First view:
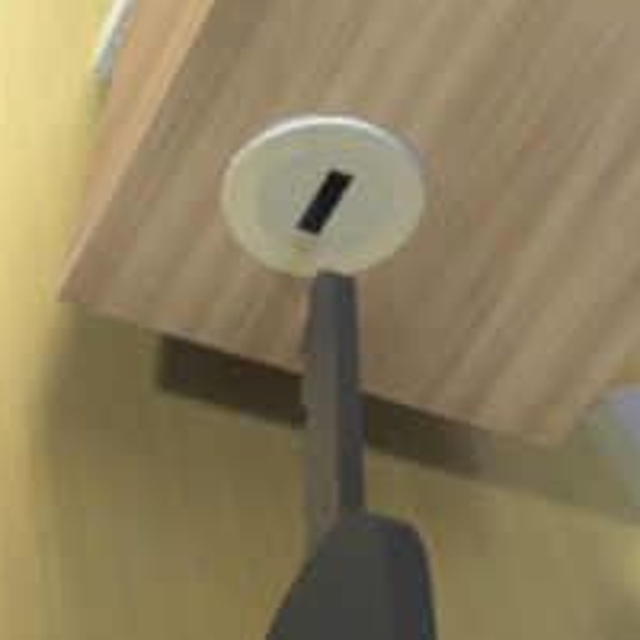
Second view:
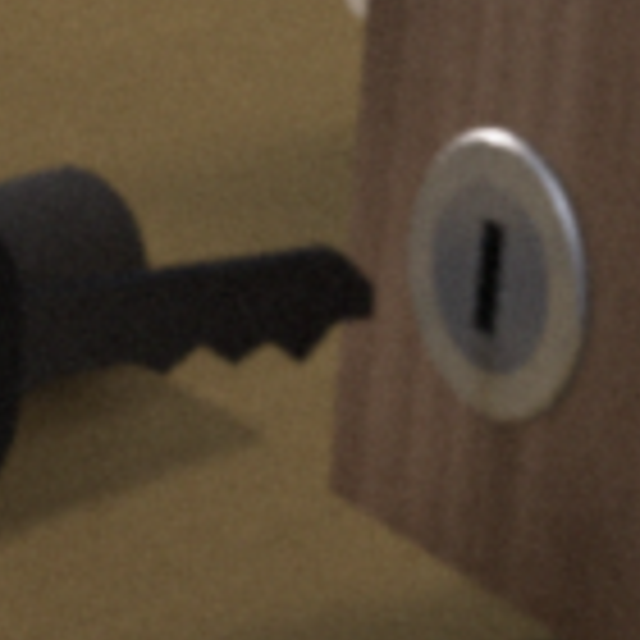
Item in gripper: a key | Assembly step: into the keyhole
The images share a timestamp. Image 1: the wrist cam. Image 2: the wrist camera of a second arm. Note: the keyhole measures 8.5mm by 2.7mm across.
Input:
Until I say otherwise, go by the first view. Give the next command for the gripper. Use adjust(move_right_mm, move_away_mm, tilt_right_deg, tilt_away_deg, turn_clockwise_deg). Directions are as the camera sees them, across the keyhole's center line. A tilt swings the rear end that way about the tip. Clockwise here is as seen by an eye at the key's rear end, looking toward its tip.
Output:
adjust(0.0, 0.0, 0, 0, 0)
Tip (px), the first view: [325, 280]
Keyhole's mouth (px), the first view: [324, 202]
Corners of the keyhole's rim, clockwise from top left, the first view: [330, 167], [355, 176], [318, 235], [294, 227]
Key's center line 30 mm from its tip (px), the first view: [329, 588]
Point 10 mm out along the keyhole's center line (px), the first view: [325, 274]
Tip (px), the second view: [365, 297]
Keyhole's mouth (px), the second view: [489, 278]
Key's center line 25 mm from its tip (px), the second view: [53, 344]
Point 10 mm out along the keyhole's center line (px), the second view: [373, 295]
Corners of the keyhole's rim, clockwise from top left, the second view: [483, 216], [506, 226], [495, 340], [472, 328]
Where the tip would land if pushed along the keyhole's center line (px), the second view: [489, 279]
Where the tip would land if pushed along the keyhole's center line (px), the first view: [324, 202]
